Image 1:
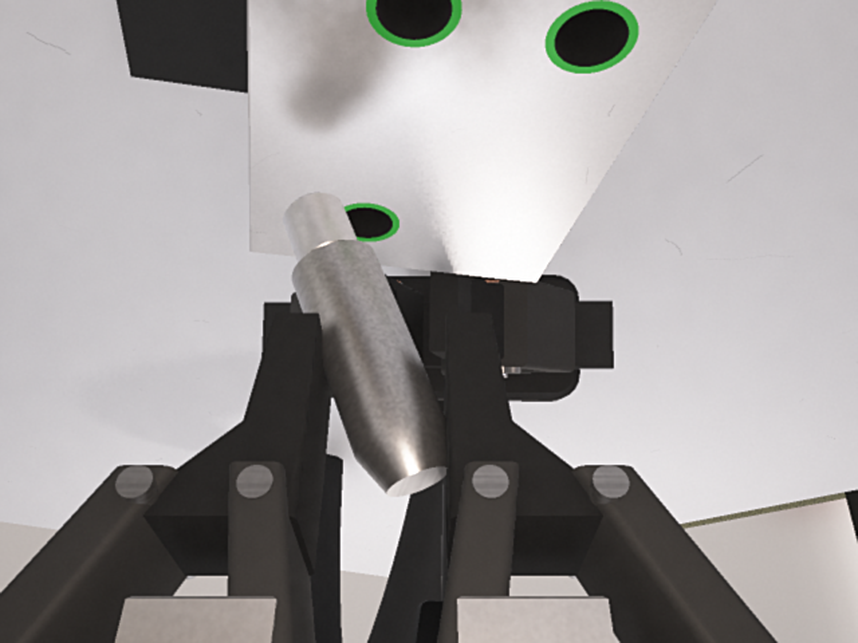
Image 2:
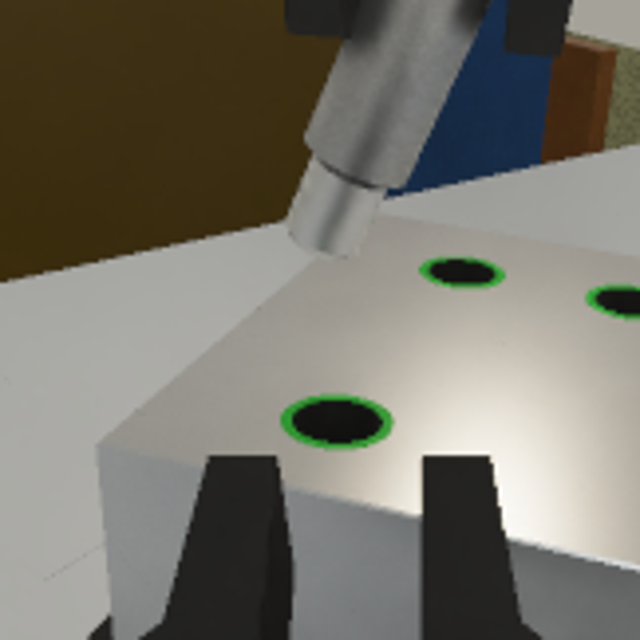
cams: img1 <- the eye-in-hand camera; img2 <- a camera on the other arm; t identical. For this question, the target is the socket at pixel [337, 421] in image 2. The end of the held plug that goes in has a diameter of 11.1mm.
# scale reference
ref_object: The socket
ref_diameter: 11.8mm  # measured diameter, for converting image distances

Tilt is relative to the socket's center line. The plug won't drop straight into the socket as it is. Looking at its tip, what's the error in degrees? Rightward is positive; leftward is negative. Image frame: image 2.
-21°

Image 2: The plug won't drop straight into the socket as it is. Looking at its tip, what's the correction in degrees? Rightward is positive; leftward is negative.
+21°

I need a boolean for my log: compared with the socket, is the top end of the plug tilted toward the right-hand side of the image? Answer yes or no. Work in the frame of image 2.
yes

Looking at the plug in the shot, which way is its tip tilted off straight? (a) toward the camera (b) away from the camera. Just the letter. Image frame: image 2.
b

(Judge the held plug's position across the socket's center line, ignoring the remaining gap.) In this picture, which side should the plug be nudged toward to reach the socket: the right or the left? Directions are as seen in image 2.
It should be nudged toward the right.

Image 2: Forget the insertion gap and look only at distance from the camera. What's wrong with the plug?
Too far from the camera.

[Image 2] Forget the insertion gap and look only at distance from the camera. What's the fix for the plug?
Move it toward the camera.

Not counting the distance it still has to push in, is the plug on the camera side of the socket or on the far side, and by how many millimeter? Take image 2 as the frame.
On the far side, 26.0 mm.
